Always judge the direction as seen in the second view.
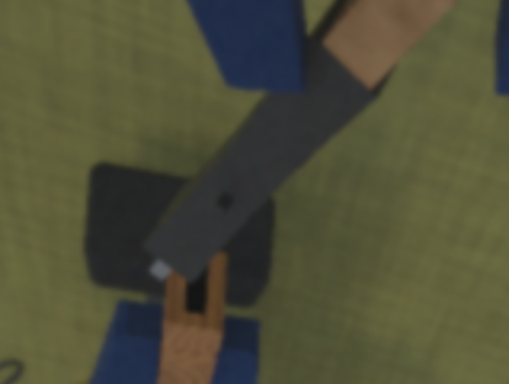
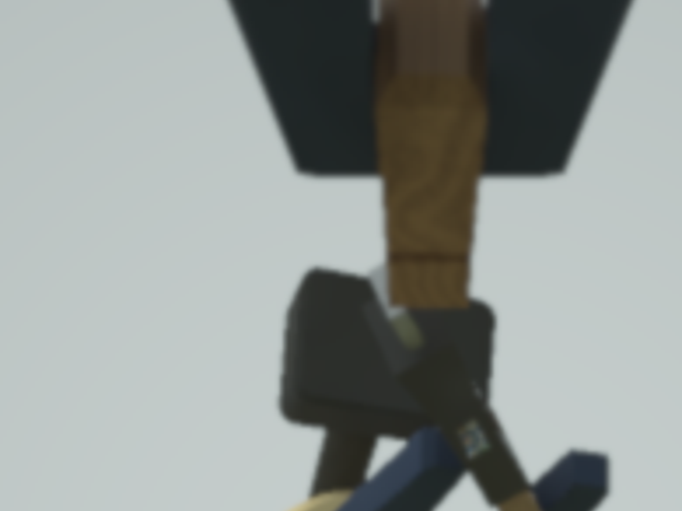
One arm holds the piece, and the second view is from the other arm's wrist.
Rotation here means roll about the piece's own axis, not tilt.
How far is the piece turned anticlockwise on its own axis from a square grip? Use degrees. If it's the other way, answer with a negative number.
24
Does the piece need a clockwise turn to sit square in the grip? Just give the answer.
Yes
